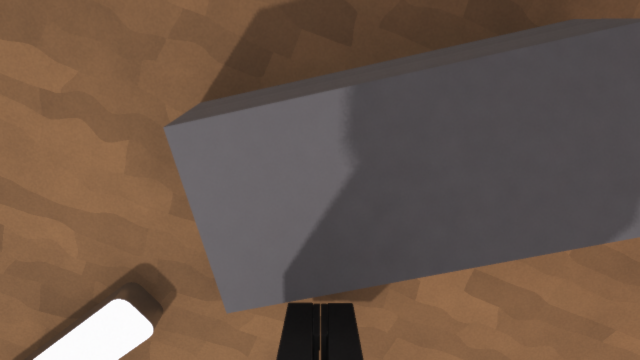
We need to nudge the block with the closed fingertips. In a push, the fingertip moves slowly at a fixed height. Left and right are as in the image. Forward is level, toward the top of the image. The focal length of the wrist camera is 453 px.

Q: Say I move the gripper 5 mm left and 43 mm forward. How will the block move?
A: It slides, and turns clockwise by about 20° (seen from above).

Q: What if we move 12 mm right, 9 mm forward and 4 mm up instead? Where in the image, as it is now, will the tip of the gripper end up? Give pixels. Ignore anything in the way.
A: (359, 309)
